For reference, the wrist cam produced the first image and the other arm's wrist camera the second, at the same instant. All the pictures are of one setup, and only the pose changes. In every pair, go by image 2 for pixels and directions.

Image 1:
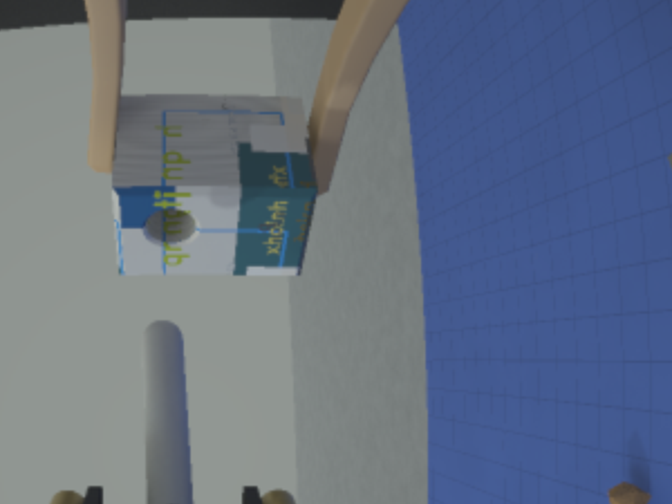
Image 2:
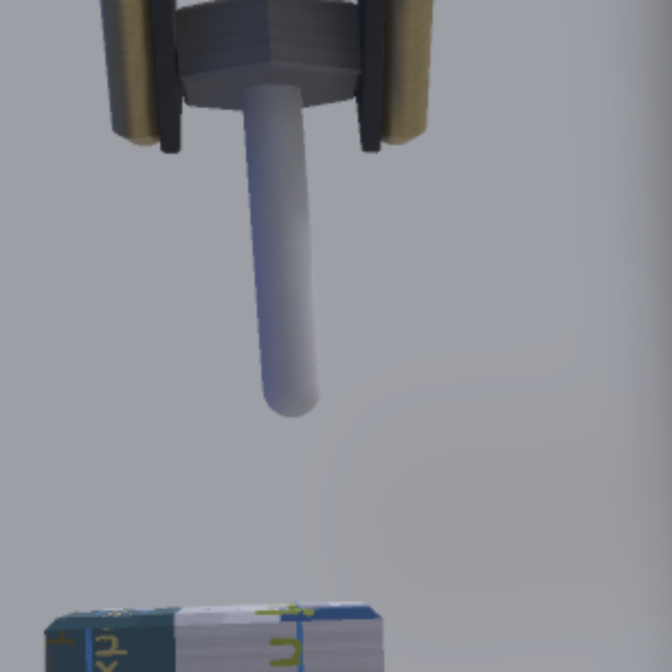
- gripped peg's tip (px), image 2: [294, 417]
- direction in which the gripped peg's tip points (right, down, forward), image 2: [0.07, 1.00, 0.01]
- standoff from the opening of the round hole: 19 mm

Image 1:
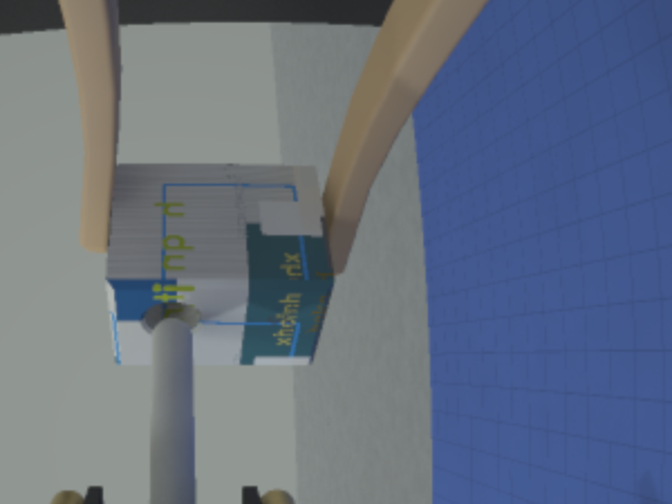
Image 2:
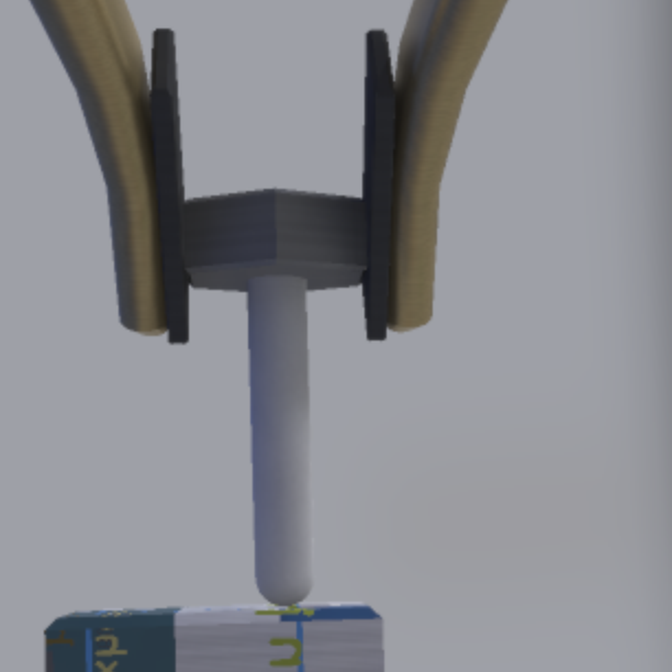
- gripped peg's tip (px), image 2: [285, 605]
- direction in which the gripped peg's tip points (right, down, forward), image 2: [0.03, 1.00, -0.01]
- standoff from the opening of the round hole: 0 mm

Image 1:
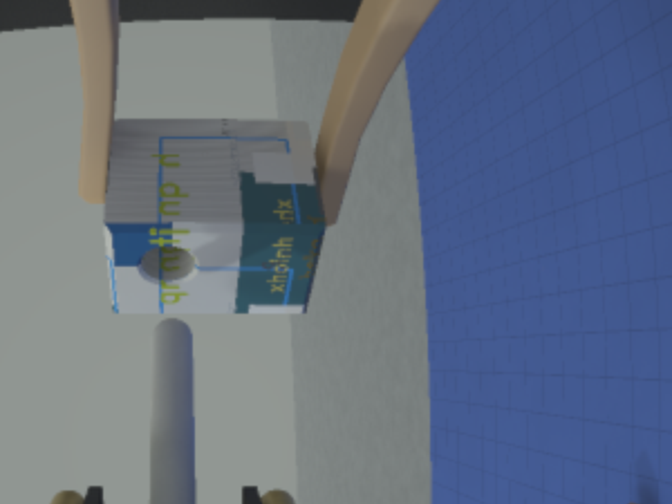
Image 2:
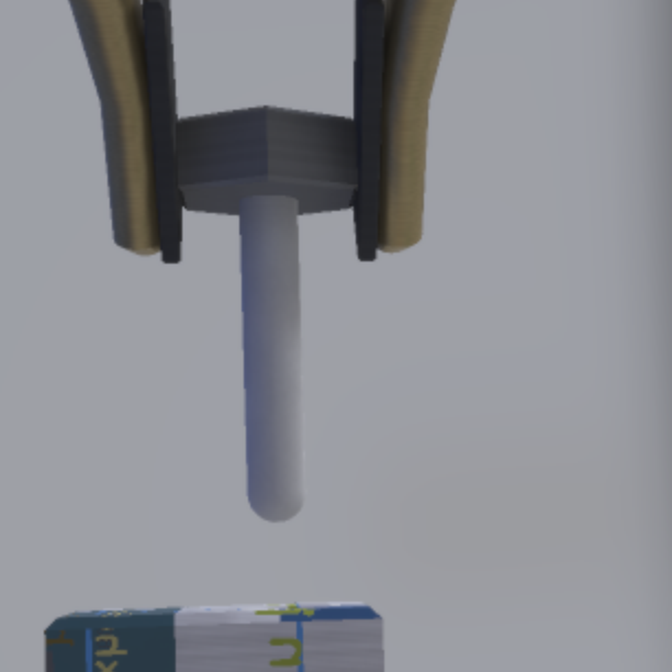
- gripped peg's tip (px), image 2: [277, 522]
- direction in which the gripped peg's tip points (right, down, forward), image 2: [0.03, 1.00, -0.01]
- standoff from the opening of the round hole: 9 mm

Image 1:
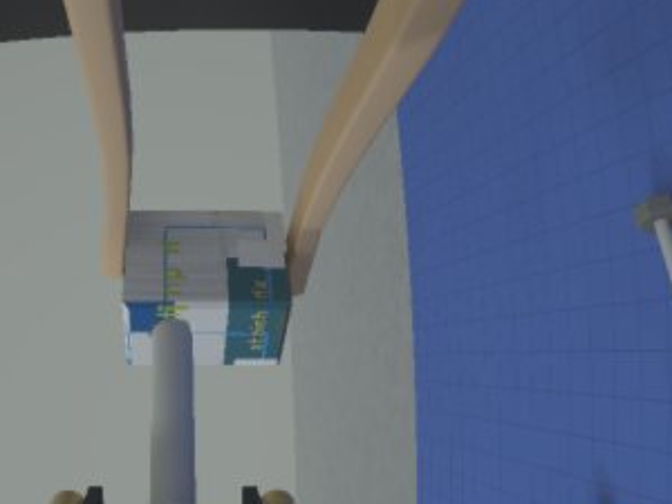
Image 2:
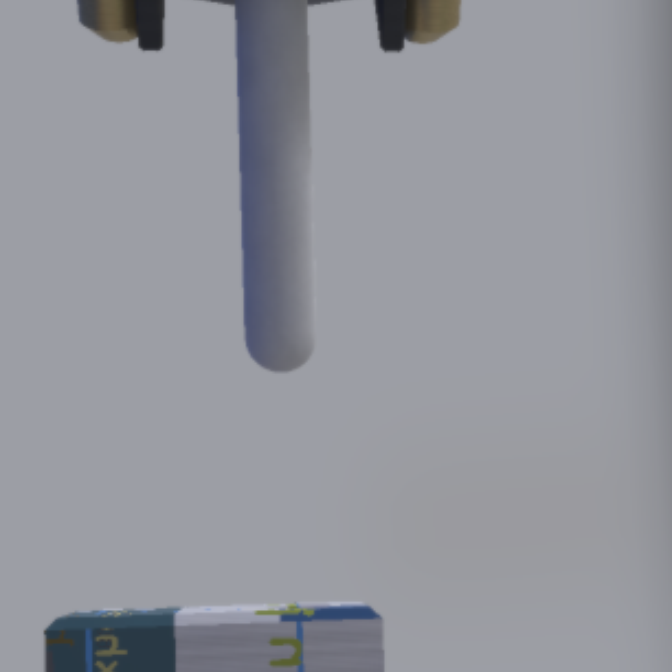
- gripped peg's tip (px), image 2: [281, 371]
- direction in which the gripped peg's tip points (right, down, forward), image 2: [0.03, 1.00, -0.01]
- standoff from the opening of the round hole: 21 mm

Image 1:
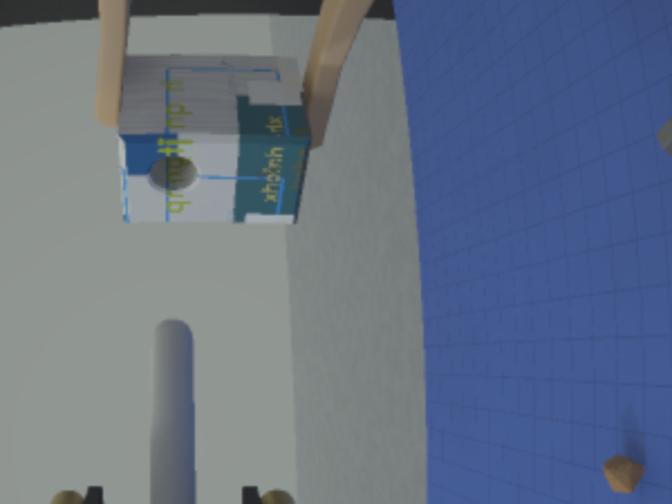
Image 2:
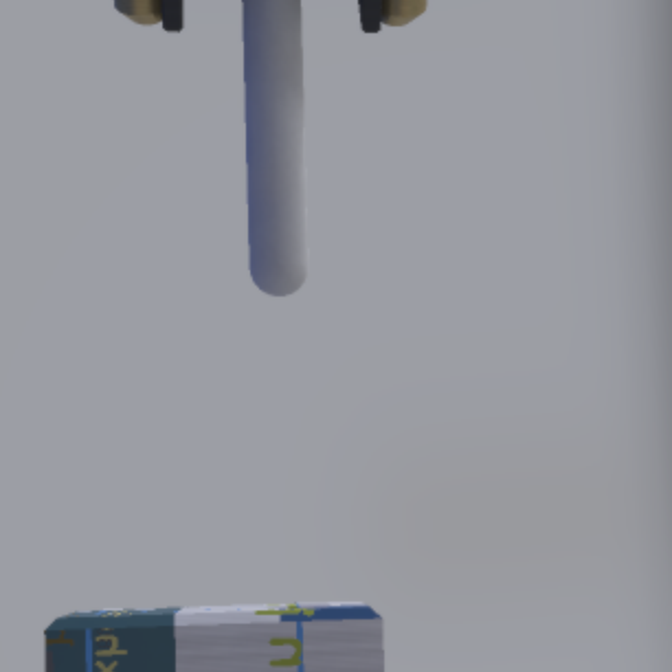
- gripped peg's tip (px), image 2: [279, 295]
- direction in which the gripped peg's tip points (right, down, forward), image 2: [0.03, 1.00, -0.01]
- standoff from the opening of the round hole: 32 mm
